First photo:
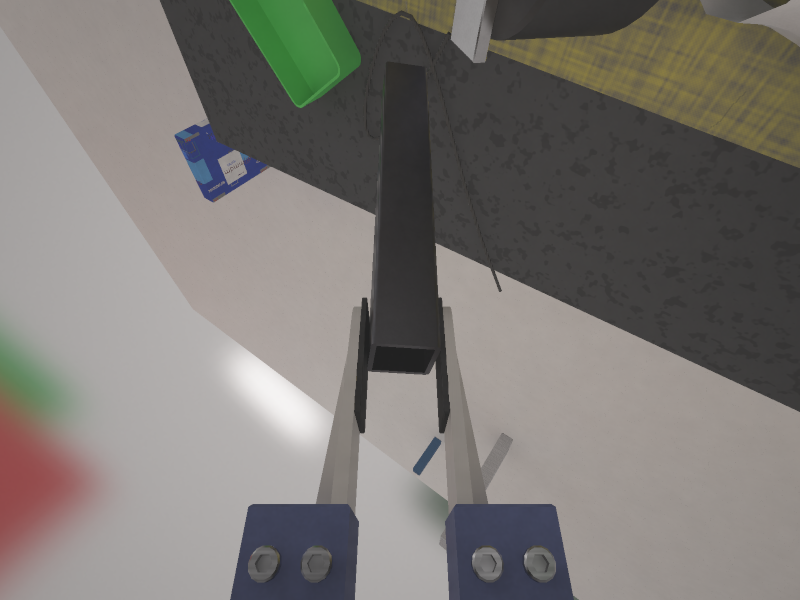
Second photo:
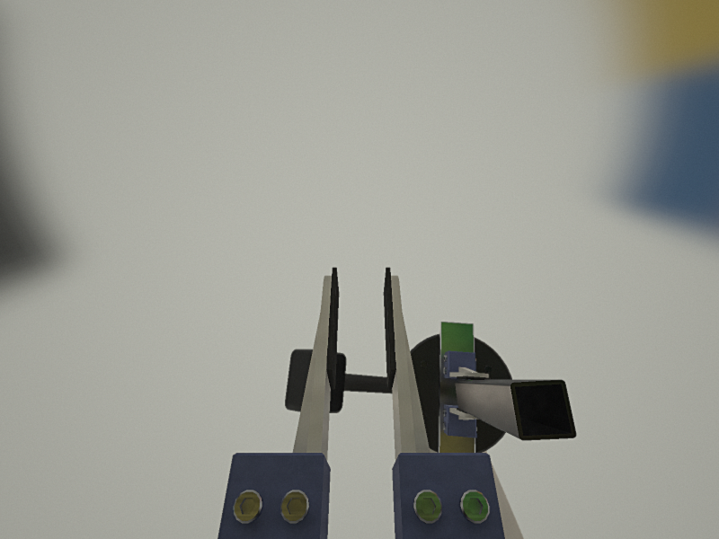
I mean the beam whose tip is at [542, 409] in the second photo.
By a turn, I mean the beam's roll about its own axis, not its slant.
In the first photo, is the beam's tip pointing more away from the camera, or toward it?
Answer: Away
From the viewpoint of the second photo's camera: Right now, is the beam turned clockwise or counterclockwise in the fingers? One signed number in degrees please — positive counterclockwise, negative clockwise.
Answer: 8
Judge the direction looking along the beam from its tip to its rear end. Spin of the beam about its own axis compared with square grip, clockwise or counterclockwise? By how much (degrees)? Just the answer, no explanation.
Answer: Counterclockwise, 8°
